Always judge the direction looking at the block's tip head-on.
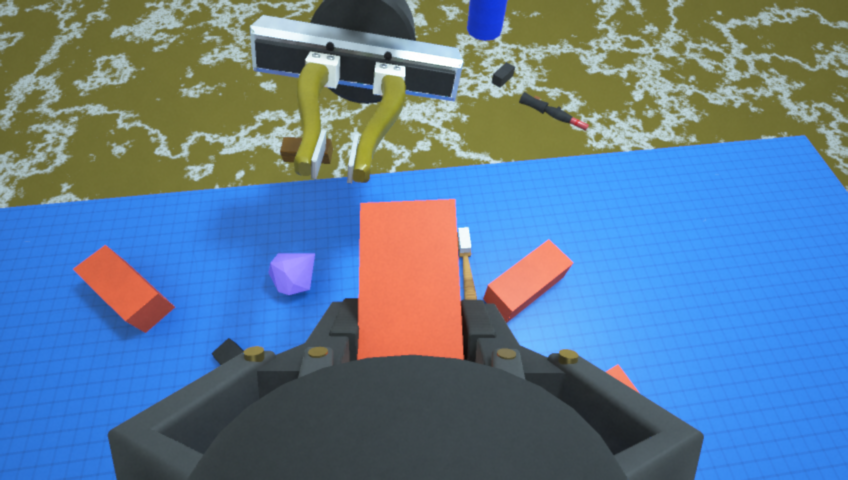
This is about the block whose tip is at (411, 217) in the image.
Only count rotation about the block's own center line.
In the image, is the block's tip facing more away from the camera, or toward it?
Away
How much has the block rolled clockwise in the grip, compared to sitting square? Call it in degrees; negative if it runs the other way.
4
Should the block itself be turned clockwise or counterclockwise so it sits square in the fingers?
Counterclockwise
